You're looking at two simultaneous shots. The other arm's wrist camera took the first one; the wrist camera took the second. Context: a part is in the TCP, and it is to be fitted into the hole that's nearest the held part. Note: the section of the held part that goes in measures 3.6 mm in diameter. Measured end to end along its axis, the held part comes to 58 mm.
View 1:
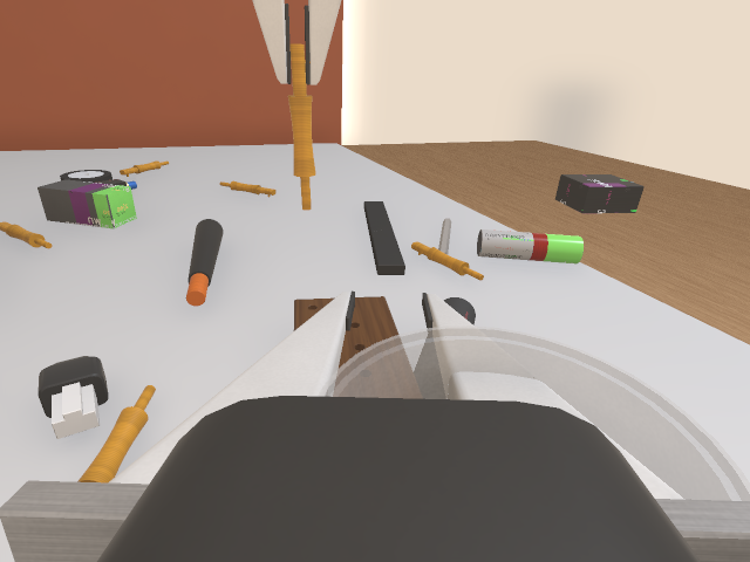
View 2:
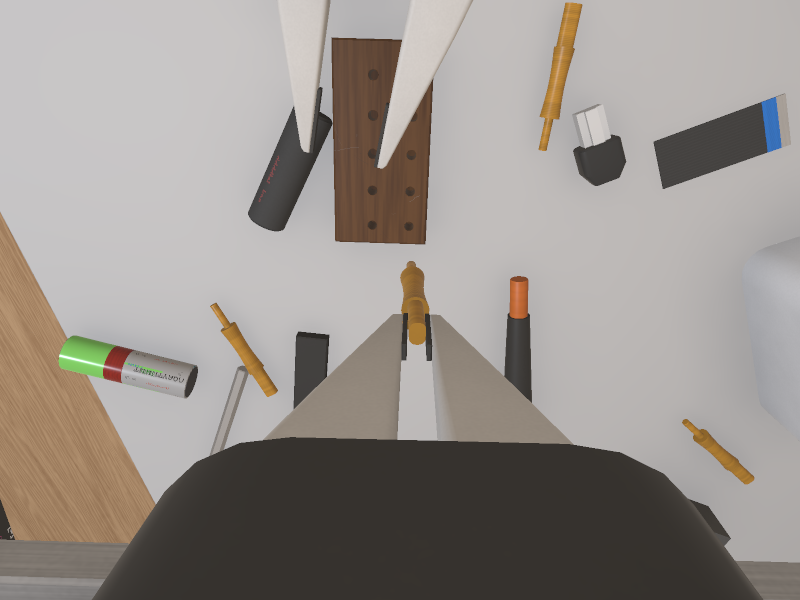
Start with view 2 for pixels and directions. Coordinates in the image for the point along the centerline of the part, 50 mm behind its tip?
(416, 321)
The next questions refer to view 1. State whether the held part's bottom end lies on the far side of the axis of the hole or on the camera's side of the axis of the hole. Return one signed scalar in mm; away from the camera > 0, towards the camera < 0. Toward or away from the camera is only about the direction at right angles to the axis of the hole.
+4.3
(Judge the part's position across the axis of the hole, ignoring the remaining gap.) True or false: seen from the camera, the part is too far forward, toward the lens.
False
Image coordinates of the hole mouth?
(312, 307)
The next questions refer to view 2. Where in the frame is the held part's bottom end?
(411, 265)
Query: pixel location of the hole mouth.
(409, 226)
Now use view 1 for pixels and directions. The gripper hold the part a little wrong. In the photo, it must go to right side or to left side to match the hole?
Right side
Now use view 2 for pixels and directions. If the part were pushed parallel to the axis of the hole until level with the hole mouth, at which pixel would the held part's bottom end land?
(411, 235)
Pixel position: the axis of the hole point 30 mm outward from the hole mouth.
(408, 244)
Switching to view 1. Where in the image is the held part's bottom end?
(306, 209)
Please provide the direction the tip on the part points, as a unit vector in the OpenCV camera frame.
[-0.01, 0.90, 0.43]
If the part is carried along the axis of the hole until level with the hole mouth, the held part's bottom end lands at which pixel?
(308, 302)
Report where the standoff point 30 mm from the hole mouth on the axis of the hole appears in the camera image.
(311, 243)
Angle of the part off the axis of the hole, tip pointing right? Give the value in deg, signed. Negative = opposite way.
+2
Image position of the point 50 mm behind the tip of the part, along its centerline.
(298, 71)
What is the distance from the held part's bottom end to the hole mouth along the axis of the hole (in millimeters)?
43.0 mm
